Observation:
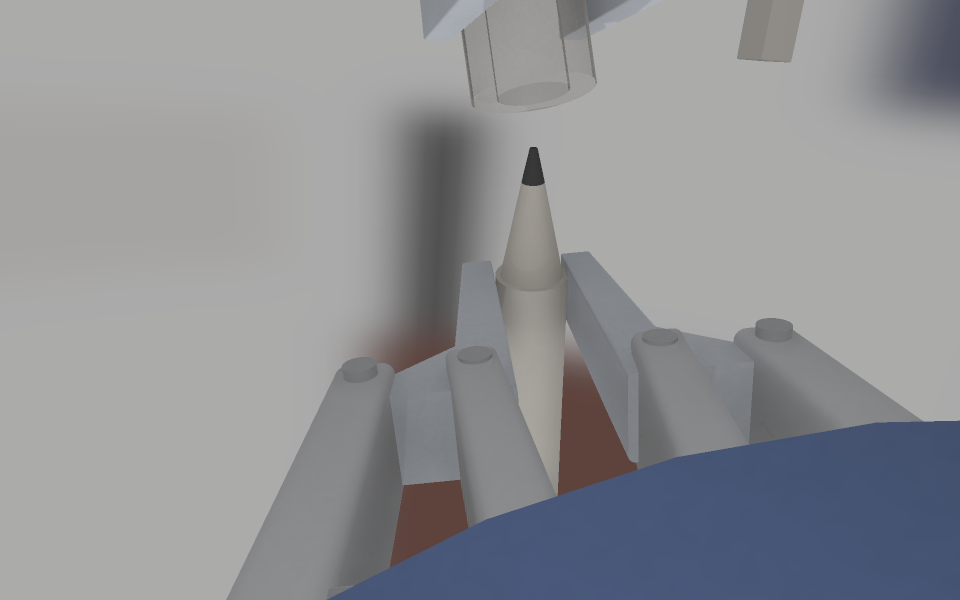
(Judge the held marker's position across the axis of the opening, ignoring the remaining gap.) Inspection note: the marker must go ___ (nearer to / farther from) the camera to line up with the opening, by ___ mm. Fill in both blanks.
Farther from, 17 mm
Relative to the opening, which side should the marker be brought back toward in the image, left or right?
Right
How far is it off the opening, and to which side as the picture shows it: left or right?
1 mm to the left
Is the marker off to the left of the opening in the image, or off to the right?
It's off to the left.
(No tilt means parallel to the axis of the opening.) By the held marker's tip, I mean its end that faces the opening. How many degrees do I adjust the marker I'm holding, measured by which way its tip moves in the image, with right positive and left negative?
-8.8°
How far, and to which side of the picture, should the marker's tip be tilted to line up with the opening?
8.8° to the left
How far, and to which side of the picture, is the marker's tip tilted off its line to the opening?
8.8° to the right
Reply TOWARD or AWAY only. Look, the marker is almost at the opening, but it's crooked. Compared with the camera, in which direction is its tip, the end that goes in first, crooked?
TOWARD
